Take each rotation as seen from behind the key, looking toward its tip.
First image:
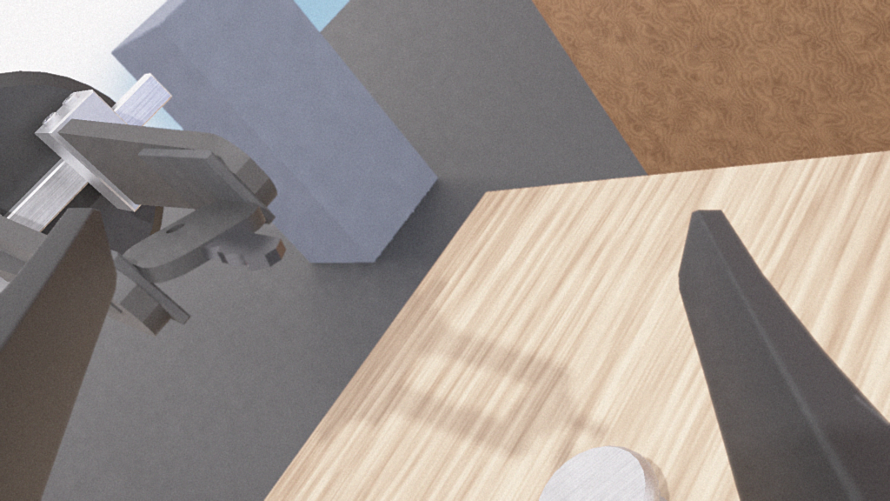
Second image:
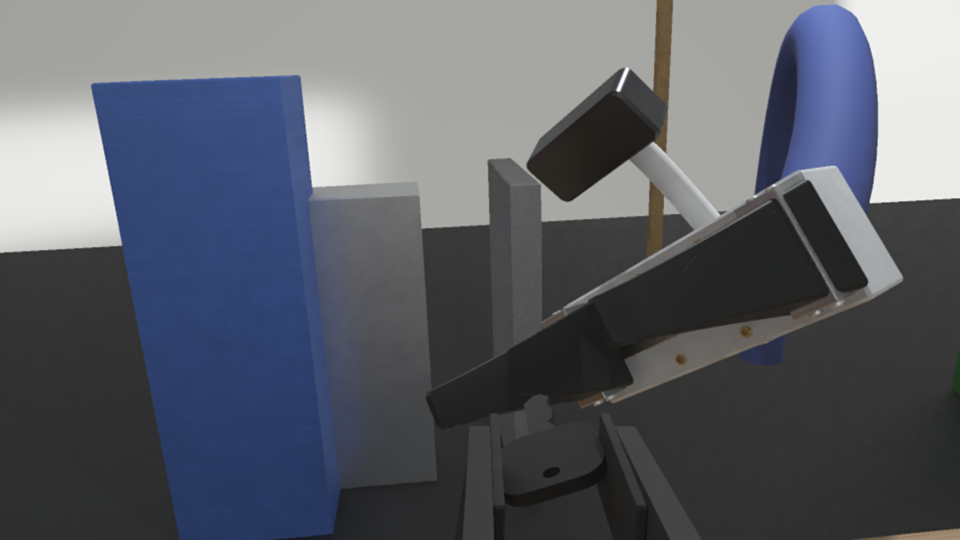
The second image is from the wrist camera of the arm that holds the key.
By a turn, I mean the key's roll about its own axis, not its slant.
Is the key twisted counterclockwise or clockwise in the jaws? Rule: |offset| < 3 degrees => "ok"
Counterclockwise
